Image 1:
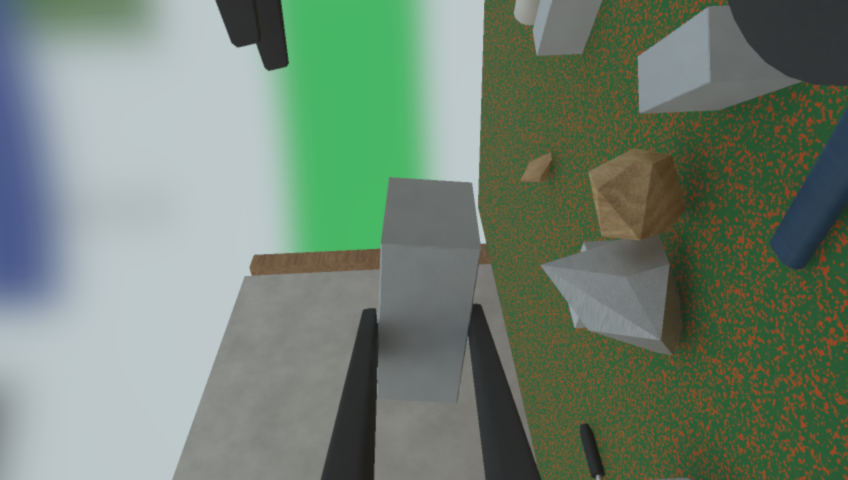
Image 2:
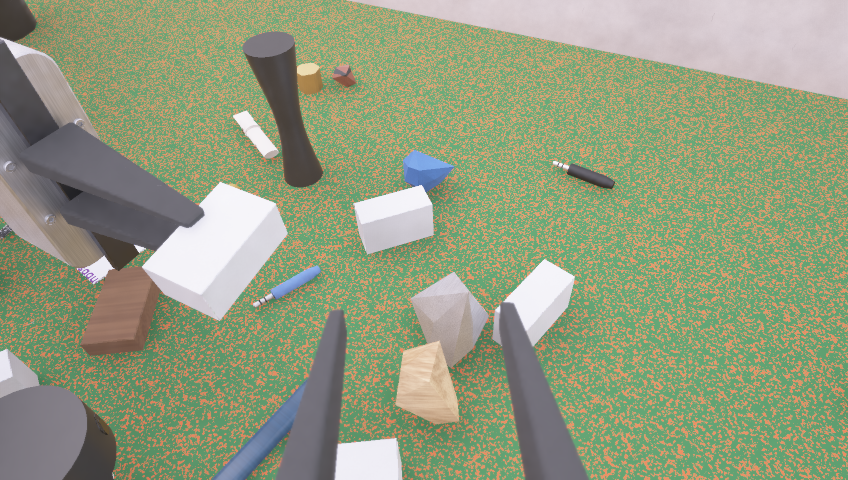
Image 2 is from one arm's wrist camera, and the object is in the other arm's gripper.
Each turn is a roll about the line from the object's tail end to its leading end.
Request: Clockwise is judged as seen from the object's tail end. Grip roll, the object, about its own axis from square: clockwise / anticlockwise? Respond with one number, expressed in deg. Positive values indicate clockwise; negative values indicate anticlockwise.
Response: 6
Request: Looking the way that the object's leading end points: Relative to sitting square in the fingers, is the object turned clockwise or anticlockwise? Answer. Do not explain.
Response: clockwise
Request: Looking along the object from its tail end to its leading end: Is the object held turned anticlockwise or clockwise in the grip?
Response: clockwise
